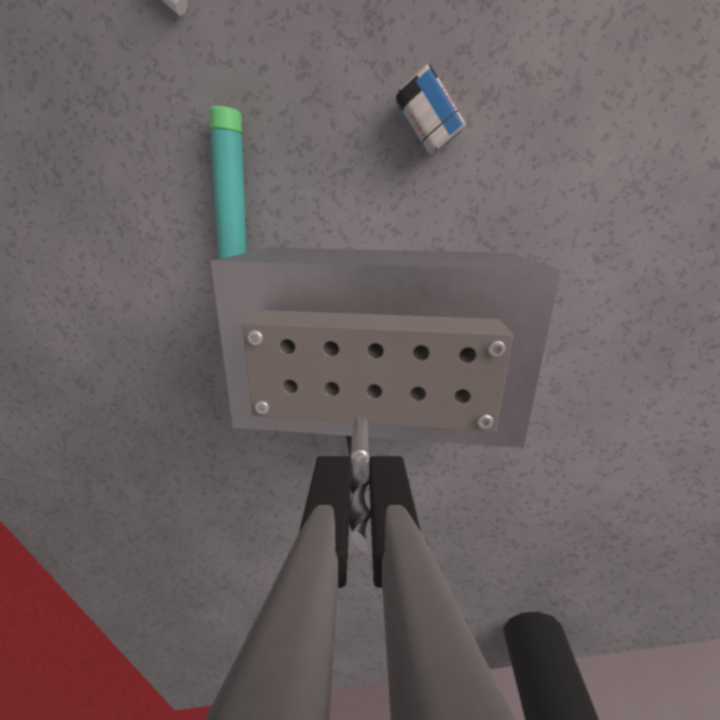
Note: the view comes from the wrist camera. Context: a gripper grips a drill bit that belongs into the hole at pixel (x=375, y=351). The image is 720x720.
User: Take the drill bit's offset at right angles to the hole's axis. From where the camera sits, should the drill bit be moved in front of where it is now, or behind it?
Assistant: in front
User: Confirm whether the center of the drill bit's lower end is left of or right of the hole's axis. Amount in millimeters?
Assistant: 0 mm
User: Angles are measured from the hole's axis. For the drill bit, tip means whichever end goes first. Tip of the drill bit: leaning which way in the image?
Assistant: Left
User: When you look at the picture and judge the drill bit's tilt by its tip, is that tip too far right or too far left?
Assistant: The tip is too far left.
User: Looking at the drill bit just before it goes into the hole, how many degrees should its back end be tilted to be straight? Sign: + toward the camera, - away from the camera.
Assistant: -10°
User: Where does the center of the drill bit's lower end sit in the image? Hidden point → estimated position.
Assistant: (359, 422)
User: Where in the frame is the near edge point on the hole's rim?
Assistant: (376, 343)
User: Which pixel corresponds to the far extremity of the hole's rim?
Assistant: (373, 358)
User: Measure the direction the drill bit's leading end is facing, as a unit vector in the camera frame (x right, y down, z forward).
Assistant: [0.00, -0.22, 0.98]
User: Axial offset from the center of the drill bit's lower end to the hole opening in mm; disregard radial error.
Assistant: 17 mm
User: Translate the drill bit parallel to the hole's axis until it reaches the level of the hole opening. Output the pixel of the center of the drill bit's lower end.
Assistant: (364, 401)
